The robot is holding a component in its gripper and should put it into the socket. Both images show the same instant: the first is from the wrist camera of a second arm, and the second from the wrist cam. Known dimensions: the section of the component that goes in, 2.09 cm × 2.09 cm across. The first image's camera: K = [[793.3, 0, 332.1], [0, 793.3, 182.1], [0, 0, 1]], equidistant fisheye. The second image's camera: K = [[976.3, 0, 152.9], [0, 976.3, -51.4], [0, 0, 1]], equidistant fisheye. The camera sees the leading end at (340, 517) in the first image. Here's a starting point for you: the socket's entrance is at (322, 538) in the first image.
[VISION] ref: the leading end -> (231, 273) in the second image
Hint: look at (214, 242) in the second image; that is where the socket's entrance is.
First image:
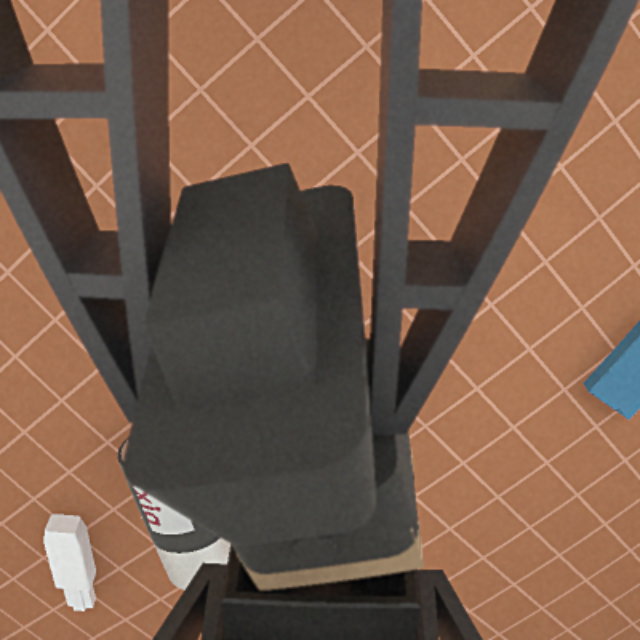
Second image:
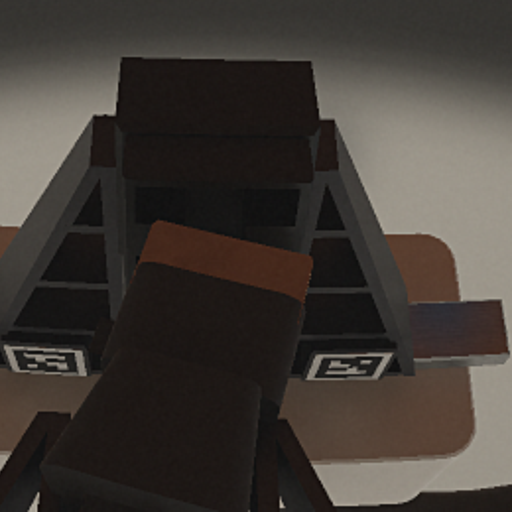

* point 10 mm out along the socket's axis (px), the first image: (324, 484)
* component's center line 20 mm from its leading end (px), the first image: (299, 421)
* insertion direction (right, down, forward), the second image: [0.04, -0.53, 0.85]
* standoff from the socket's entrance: 0.5 cm
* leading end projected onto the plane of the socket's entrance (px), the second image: (230, 246)
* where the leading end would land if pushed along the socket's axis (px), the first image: (339, 543)

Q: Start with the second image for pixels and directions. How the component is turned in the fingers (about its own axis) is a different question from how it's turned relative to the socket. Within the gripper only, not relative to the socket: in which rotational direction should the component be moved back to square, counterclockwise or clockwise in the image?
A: Clockwise

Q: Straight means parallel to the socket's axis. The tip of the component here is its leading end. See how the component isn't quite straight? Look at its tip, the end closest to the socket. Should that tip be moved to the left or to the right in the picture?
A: Left

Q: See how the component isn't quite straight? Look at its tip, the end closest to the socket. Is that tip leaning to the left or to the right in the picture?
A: Right

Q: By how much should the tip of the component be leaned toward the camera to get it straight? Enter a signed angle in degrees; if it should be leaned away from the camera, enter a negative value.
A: -11°

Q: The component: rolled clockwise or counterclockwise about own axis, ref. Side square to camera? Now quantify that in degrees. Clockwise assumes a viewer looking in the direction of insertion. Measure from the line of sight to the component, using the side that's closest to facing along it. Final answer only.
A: 5° counterclockwise

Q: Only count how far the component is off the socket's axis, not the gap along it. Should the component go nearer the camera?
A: Yes

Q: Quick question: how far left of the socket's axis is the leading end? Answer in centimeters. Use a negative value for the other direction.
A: -0.2

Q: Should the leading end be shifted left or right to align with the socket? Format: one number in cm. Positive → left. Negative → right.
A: 0.2

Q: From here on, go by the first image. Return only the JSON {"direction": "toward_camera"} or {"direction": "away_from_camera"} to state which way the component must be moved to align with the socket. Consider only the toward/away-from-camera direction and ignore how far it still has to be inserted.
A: {"direction": "away_from_camera"}

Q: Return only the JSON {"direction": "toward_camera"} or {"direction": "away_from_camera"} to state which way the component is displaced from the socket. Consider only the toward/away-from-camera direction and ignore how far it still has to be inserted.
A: {"direction": "toward_camera"}
